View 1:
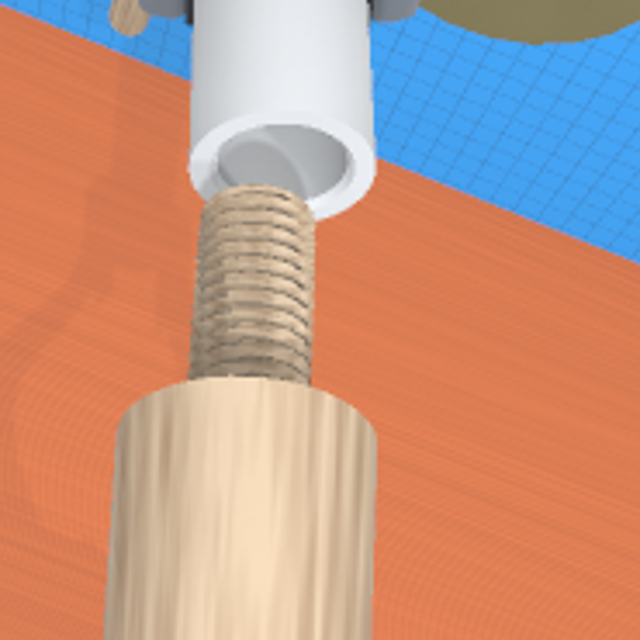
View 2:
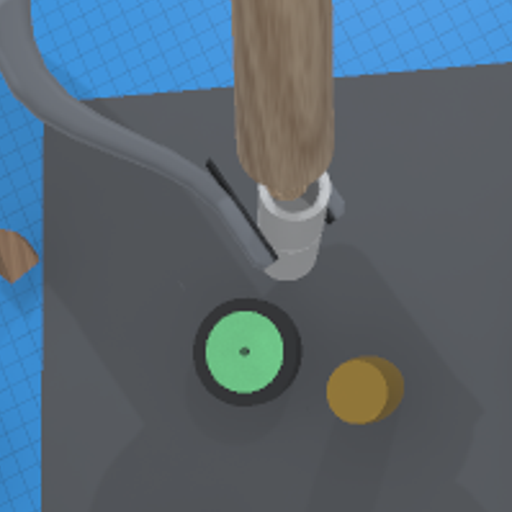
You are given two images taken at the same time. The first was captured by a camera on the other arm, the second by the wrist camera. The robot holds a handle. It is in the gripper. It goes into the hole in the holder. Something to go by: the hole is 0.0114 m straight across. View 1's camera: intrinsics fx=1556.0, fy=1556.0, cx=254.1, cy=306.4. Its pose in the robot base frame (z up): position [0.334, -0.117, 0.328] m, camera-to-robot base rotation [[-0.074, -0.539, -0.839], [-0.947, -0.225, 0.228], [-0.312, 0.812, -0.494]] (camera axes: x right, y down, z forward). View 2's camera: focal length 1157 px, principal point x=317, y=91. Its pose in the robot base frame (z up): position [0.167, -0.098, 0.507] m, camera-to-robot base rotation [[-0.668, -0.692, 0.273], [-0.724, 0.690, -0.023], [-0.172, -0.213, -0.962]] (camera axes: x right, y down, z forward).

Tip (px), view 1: x=257, y=217
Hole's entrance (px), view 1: x=282, y=170
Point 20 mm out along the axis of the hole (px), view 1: x=284, y=368
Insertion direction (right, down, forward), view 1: [0.00, -0.84, 0.54]
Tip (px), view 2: x=286, y=181
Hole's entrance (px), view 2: x=294, y=186
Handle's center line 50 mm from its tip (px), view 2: x=283, y=87
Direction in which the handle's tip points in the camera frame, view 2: [-0.02, 0.41, 0.91]
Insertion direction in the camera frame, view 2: [-0.06, 0.42, 0.91]
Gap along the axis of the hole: 5.6 mm
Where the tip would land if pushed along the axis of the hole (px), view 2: x=285, y=189
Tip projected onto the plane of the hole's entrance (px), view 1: x=257, y=165
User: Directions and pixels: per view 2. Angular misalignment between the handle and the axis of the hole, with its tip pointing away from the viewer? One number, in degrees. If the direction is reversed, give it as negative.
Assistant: 0
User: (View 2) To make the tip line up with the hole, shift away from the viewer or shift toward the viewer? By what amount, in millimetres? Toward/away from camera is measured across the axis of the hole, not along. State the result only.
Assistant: Away, 1.0 mm
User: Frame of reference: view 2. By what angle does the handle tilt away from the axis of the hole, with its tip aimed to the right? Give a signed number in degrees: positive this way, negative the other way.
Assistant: +3
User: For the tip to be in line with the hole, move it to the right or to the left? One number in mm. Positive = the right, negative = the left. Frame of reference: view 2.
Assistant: +2.1
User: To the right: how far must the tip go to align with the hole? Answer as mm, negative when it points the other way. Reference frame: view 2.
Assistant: +2.1
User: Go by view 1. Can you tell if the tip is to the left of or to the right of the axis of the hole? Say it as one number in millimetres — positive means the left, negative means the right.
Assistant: +2.2
